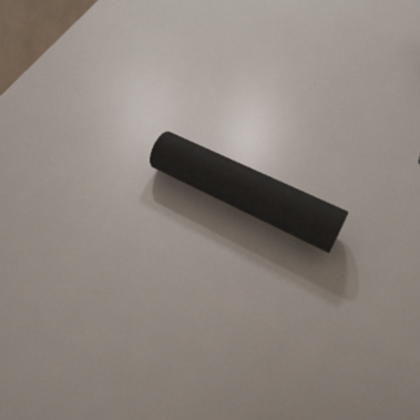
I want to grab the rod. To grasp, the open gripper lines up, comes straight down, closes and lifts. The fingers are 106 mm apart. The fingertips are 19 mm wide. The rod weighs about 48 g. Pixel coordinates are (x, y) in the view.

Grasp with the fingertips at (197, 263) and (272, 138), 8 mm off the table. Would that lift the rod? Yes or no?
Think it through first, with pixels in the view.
Way in: clear.
The fingers overlap it by 17 mm from their tips.
Width at the pads: 25 mm
Once gripped, the pads press on it head-on.
Weight: about 48 g
Center of mass: (243, 188), 2 mm horizontally from the middle of where it's gripped
The pads can hold that.
Answer: Yes
